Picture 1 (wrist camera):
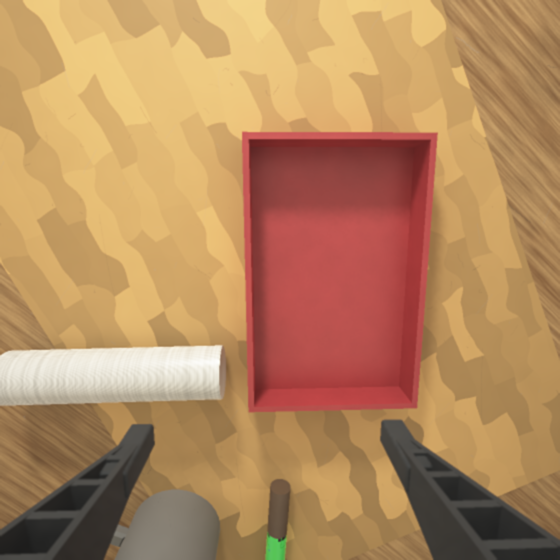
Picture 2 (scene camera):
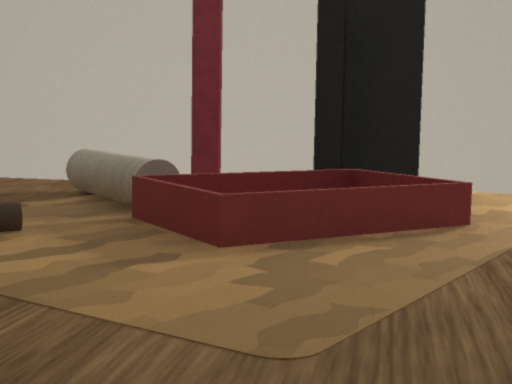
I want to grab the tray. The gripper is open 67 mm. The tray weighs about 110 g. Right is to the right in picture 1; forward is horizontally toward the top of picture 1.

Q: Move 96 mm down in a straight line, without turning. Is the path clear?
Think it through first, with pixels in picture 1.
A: Path of the gripper's tip: [268, 432] to [268, 328]
Height above the table: 152 mm to 56 mm
Nothing is in the way.
Answer: Yes
